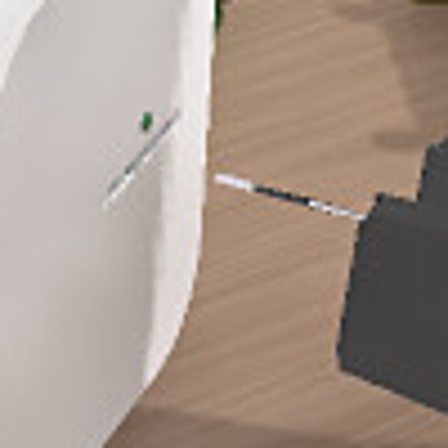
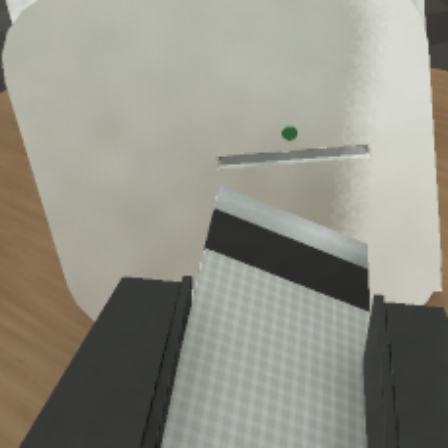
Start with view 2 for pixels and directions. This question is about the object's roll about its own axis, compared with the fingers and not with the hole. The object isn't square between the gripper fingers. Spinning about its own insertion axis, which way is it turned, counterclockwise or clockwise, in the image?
clockwise
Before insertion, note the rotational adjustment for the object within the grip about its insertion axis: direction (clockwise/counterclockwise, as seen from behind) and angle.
Counterclockwise, 19°
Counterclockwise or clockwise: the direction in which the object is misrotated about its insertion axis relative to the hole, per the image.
clockwise
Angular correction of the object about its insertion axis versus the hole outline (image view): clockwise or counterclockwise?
counterclockwise
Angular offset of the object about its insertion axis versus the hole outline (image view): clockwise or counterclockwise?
clockwise
